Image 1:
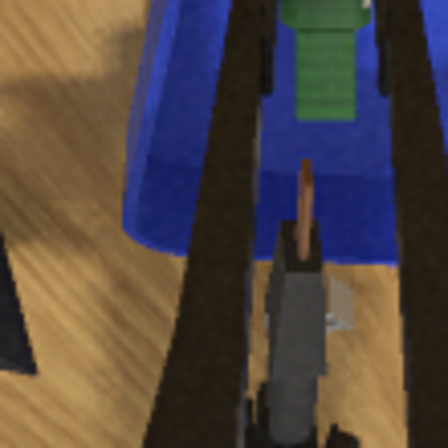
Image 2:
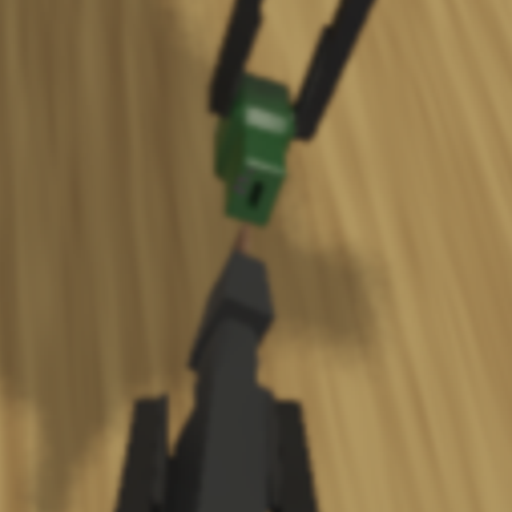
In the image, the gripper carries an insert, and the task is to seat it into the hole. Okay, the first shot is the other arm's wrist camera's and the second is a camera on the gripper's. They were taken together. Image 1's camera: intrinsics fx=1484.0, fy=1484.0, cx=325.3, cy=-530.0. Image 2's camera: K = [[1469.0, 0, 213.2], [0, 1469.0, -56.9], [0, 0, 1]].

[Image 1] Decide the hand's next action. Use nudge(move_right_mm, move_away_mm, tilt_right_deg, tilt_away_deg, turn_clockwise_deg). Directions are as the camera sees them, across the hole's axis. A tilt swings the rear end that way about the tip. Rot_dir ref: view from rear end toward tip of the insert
nudge(1.9, -0.2, 4, 0, -6)

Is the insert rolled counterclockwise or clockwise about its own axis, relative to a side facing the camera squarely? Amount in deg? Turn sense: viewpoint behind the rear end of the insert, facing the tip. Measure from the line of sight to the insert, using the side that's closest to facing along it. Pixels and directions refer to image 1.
Can't tell exactly from this view: somewhere between 24° clockwise and 10° counterclockwise. A closer look or another angle would help.

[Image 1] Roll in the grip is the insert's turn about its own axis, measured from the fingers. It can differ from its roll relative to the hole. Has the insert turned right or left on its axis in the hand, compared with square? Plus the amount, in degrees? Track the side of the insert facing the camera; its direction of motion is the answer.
Hard to tell from this view: somewhere between 19° right and 53° right. A closer look or another angle would help.
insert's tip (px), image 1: (307, 171)
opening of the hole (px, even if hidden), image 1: (325, 89)
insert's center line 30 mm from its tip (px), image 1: (291, 381)
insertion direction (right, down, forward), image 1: [0.00, -0.93, -0.36]
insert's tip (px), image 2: (241, 235)
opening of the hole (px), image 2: (255, 195)
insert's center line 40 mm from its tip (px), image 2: (219, 442)
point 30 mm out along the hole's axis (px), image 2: (259, 329)
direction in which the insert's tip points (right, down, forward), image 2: [0.07, -0.30, 0.95]
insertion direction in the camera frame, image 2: [0.01, -0.32, 0.95]
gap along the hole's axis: 10.8 mm
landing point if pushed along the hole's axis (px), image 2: (240, 192)
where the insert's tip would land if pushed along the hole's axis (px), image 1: (307, 88)
